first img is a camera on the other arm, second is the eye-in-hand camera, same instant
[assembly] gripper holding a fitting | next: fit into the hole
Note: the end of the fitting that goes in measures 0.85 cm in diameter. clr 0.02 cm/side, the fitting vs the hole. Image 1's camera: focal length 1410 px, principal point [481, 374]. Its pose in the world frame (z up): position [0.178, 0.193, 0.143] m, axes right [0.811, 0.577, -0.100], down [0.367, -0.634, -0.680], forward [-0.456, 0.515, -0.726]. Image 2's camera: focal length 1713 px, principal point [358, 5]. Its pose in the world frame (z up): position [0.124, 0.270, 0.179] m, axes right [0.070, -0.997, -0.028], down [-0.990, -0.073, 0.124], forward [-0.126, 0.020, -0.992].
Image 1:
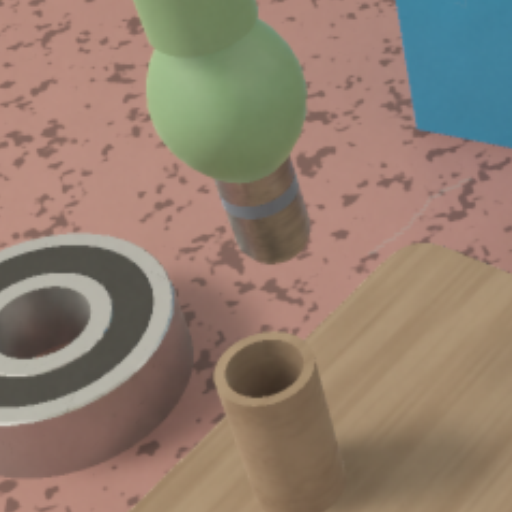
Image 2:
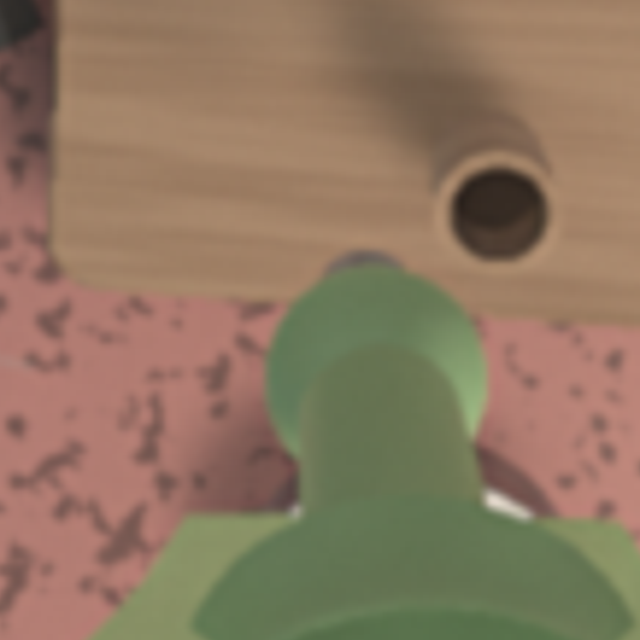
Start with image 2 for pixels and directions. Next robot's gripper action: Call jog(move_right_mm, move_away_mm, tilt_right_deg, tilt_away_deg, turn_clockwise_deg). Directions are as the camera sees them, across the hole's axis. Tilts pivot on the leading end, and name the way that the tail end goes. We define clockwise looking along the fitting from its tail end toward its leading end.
jog(11.7, -4.3, -4, 0, 0)
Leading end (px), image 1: [277, 242]
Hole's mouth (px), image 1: [264, 368]
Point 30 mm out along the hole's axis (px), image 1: [196, 150]
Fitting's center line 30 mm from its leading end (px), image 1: [201, 20]
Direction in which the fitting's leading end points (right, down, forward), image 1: [0.13, 0.64, 0.76]
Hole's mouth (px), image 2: [498, 214]
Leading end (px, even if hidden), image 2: [364, 293]
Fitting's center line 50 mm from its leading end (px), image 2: [398, 558]
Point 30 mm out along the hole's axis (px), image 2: [521, 320]
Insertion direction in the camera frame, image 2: [0.03, -0.12, 0.99]
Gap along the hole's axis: 0.007 m
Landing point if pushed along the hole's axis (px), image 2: [366, 269]
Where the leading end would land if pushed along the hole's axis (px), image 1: [290, 289]
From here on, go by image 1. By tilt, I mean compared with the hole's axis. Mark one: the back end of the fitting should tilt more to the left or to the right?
right
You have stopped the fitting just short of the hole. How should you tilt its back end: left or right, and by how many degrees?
Right, 2.6°
